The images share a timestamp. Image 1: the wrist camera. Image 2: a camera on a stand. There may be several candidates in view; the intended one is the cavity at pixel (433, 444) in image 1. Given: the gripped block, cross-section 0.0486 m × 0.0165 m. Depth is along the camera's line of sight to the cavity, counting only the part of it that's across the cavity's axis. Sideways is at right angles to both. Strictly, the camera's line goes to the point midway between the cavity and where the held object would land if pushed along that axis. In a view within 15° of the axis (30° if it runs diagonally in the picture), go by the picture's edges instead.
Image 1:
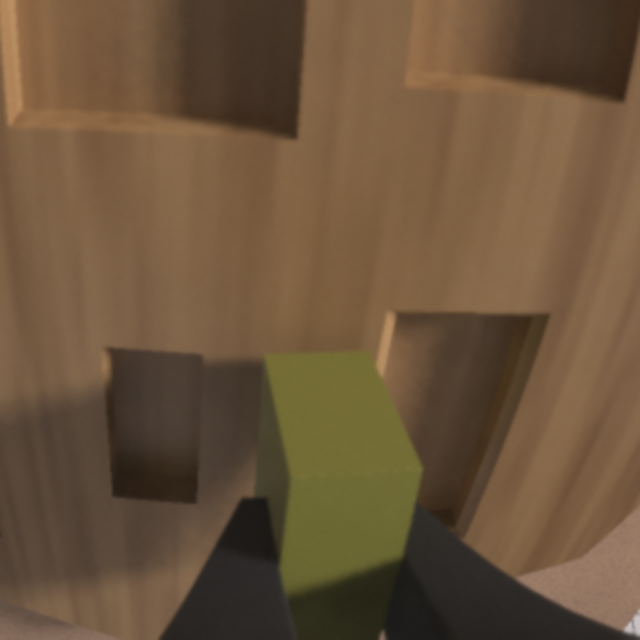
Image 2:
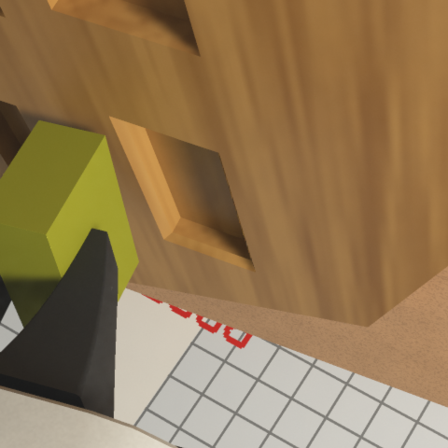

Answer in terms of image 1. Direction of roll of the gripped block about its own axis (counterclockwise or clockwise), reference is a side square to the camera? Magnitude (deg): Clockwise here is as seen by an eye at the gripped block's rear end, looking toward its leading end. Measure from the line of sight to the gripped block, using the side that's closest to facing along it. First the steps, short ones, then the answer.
Across its leading end, its midline runs from (255, 476) to (351, 471)
Square to the camera, that would run from (256, 485) to (351, 462)
So it's rolled about 15° clockwise
Final answer: clockwise, 15 deg
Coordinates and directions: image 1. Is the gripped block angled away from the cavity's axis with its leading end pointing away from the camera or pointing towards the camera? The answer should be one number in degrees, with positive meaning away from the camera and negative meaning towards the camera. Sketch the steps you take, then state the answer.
Leading end at (303, 474)
20 mm back along its center line: (323, 557)
If it were straight, that would be at (306, 571)
The difference has a component of 10.4 px towards the camera
At about 3.61 px/mm, that's 10.4 / 3.61 = 2.9 mm
Its rear end leans asin(2.9 / 20) = 8° that way, so its leading end points away from the camera
Final answer: +8
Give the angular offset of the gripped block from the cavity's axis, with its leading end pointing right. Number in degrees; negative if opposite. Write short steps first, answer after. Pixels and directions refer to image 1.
Leading end at (303, 474)
20 mm back along its center line: (323, 557)
If it were straight, that would be at (306, 571)
The difference has a component of 19.4 px right
At about 6.71 px/mm, that's 19.4 / 6.71 = 2.9 mm
Its rear end leans asin(2.9 / 20) = 8° that way, so its leading end points left
Final answer: -8
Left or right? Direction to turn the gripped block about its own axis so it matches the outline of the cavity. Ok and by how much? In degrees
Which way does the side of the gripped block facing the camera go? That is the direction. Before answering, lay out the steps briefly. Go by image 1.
Across its leading end, its midline runs from (255, 476) to (351, 471)
Matched to the cavity, that would run from (255, 475) to (351, 472)
So it's rolled about 1° left
Final answer: right, 1 deg
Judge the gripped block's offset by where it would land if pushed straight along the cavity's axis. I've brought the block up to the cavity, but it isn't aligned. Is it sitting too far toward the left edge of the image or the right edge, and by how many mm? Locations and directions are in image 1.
The left edge, 22.8 mm
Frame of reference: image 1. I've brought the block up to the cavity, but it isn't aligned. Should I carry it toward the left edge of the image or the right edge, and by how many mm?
The right edge, 22.8 mm
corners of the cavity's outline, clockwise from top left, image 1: (398, 321), (536, 323), (457, 534), (345, 535)
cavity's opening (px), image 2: (188, 200)
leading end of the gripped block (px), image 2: (92, 195)
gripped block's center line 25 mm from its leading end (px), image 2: (45, 275)
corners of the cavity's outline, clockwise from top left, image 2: (118, 123), (212, 154), (247, 266), (168, 238)
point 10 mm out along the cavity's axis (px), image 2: (169, 235)
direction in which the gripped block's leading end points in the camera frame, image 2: [0.28, -0.75, 0.60]
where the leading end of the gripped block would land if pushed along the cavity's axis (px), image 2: (105, 173)
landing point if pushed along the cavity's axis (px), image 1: (302, 446)
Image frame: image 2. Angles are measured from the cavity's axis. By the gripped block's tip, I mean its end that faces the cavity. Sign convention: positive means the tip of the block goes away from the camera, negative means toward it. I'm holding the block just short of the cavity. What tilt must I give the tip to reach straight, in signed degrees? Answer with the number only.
-12
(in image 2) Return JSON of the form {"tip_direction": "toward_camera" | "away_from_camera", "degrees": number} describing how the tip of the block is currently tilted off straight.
{"tip_direction": "away_from_camera", "degrees": 12}
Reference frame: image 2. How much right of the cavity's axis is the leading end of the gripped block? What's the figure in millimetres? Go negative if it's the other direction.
-20.6
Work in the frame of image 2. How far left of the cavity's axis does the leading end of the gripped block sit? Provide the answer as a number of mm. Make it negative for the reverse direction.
+20.6
